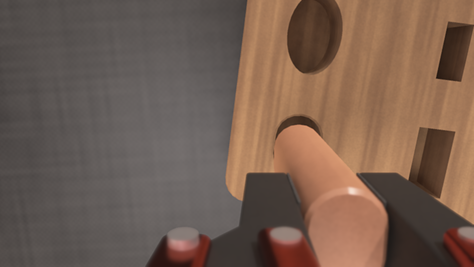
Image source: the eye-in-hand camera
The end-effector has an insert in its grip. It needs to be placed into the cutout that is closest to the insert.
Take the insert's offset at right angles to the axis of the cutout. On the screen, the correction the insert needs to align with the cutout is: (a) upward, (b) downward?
(a) upward
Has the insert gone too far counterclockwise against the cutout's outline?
Yes
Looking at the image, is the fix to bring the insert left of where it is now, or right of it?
The fix is to bring it right.
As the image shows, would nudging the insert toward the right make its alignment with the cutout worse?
No
